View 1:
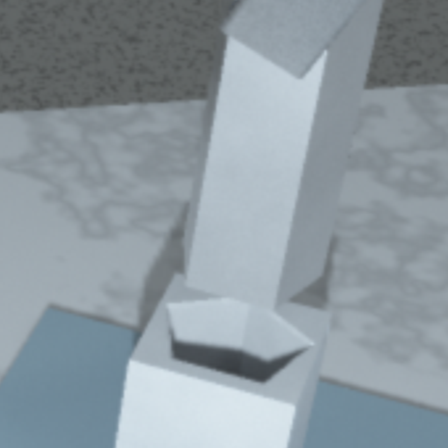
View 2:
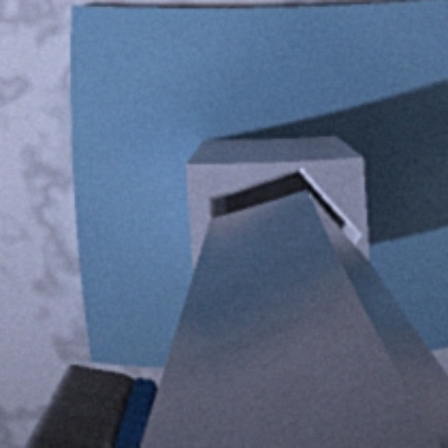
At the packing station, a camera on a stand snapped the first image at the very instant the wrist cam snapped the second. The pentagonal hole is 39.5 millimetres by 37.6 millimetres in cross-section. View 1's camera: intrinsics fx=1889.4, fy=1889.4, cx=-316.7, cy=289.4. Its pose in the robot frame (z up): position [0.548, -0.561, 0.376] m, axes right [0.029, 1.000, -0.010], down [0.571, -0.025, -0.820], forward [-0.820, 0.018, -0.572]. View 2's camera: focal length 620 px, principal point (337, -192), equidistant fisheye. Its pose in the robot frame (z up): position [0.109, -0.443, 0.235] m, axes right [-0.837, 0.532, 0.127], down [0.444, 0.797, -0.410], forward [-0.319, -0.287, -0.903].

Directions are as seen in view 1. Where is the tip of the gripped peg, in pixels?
(245, 267)
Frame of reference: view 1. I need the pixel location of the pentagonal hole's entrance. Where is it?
(232, 336)
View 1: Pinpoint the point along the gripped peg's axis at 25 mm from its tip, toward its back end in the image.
(260, 189)
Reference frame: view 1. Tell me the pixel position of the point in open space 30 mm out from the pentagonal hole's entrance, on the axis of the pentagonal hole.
(250, 246)
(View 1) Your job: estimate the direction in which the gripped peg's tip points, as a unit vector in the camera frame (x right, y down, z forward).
[0.01, 0.82, 0.57]
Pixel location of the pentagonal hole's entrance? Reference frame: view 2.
(279, 240)
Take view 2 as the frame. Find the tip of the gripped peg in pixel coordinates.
(282, 265)
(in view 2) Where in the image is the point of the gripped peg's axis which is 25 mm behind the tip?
(288, 301)
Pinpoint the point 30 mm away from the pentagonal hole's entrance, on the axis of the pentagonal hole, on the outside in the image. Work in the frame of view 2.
(285, 274)
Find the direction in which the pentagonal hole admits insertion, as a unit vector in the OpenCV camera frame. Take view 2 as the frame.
[-0.13, 0.41, 0.90]
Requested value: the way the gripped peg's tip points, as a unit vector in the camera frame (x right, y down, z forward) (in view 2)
[-0.13, 0.41, 0.90]
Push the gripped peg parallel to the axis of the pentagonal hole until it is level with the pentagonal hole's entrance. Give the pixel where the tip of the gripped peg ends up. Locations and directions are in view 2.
(278, 240)
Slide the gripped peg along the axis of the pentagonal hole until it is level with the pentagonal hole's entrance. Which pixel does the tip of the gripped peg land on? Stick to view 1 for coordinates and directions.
(232, 336)
